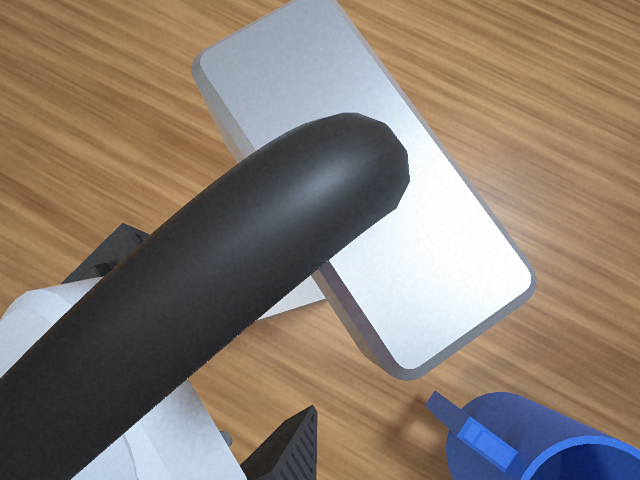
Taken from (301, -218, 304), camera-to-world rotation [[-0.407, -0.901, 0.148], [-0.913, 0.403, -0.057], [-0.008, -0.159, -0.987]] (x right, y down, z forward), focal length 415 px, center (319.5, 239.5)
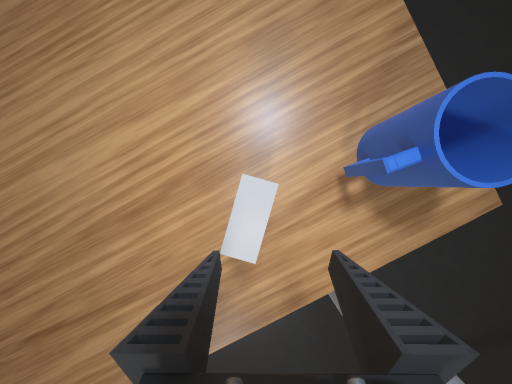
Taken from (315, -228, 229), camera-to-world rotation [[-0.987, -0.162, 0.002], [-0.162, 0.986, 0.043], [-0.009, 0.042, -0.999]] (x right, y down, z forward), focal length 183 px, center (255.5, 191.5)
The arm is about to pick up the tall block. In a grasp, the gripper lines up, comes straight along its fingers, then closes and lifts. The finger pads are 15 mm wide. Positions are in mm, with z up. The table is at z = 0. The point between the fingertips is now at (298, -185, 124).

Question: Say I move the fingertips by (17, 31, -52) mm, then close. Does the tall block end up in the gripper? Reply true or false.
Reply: false

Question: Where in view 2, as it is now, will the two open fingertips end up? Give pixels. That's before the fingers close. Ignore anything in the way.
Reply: (207, 266) and (280, 266)

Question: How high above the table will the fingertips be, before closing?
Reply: 71 mm
